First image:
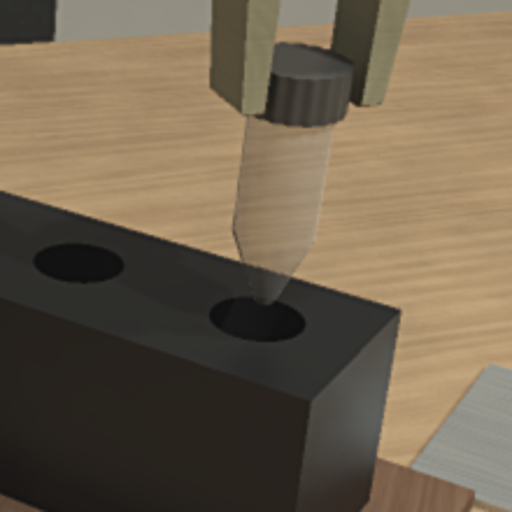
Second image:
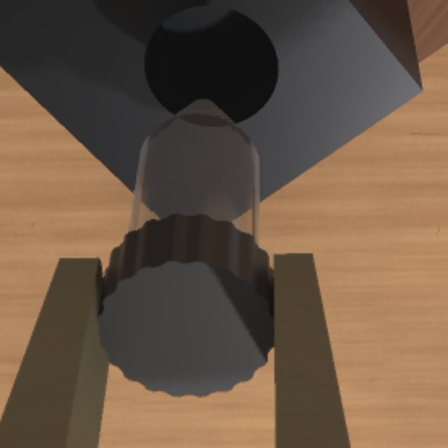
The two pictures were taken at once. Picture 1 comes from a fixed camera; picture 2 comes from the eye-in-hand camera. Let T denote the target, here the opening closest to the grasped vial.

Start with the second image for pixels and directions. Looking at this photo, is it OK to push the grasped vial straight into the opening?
No. Shift the grasped vial 4.1 mm toward the viewer. Then push it straight in.
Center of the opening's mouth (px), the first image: x=257, y=318
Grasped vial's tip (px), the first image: x=263, y=299
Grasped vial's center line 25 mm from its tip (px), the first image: x=279, y=195
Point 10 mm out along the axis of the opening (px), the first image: x=262, y=278
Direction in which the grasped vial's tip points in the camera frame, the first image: [-0.06, 0.87, 0.48]
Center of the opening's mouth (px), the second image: x=211, y=68
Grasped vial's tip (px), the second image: x=203, y=111
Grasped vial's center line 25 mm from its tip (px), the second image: x=197, y=198
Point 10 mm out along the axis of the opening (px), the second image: x=208, y=97
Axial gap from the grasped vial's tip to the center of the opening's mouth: 7.0 mm
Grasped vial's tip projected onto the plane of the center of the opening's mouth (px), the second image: x=205, y=90
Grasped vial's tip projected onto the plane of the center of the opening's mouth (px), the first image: x=260, y=327
